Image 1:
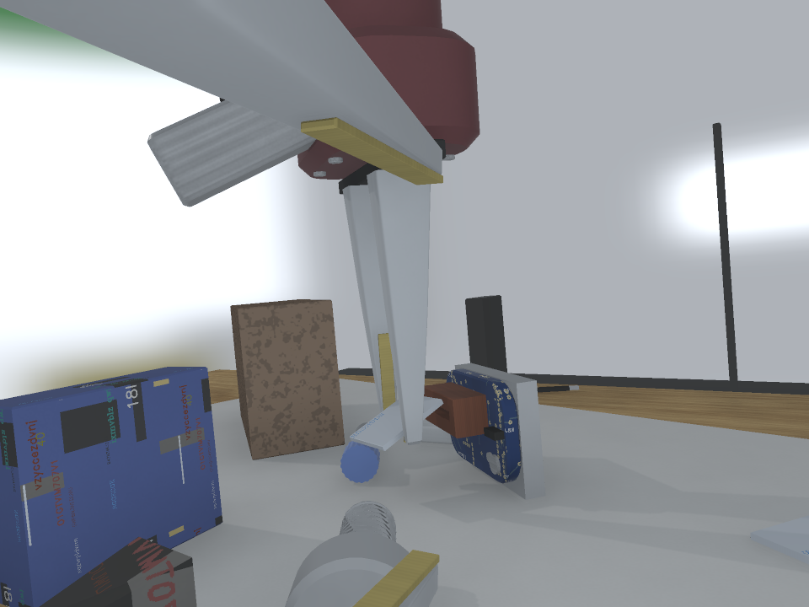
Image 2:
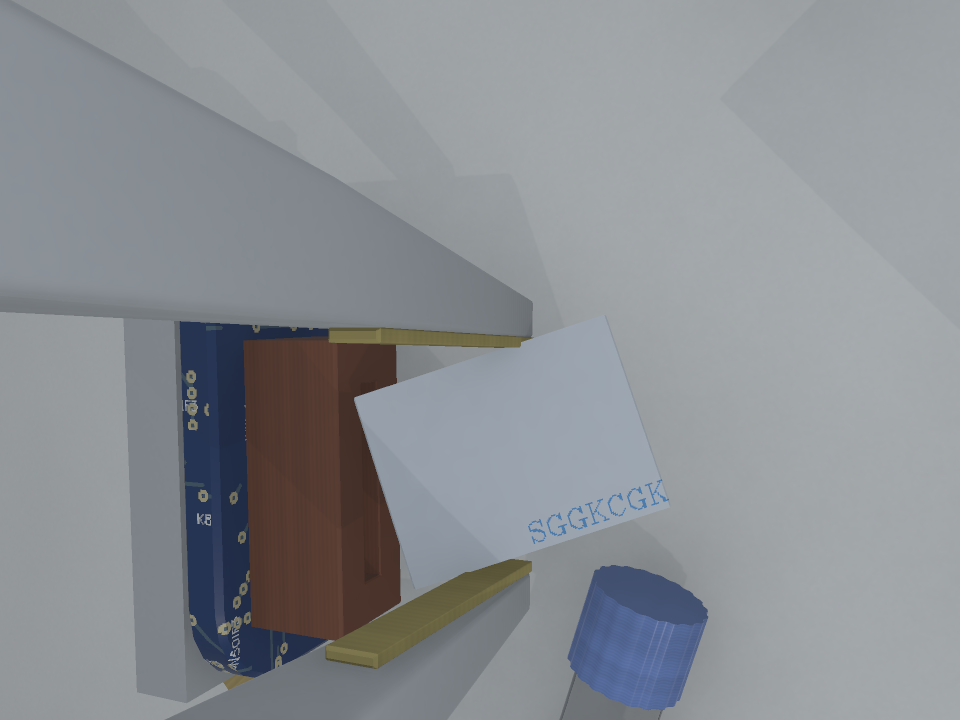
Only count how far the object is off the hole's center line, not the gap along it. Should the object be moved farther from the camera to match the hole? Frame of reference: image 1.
Yes

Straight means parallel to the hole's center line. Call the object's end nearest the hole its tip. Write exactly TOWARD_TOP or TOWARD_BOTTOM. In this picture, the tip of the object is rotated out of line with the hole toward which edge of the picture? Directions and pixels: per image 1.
TOWARD_TOP

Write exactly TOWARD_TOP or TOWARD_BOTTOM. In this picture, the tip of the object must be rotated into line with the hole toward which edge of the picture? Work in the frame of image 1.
TOWARD_BOTTOM

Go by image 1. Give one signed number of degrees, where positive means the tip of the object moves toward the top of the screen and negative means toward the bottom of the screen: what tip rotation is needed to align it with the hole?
-25.8

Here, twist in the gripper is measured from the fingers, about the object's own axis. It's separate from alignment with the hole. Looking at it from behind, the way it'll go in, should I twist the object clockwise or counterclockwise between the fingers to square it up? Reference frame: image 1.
counterclockwise

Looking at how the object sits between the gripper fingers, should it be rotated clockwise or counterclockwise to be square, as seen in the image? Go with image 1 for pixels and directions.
Counterclockwise

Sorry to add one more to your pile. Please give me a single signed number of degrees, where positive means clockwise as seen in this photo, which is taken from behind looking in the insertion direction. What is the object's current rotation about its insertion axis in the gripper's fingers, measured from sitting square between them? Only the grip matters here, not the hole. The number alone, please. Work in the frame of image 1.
3.8

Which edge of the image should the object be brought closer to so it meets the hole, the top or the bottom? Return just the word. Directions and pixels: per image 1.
bottom

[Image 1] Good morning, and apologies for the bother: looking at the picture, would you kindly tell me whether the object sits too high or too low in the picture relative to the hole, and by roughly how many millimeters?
Too high, by 5.8 mm

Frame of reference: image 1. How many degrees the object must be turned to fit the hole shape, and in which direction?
3.2° counterclockwise

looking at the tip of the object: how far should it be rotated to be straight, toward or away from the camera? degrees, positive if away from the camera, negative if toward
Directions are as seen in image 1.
-13.8°

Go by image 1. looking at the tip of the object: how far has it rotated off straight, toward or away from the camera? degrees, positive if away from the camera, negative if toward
+13.8°

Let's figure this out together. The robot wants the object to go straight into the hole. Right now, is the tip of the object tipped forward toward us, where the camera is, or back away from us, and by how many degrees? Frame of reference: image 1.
Back away from us, 13.8 degrees.
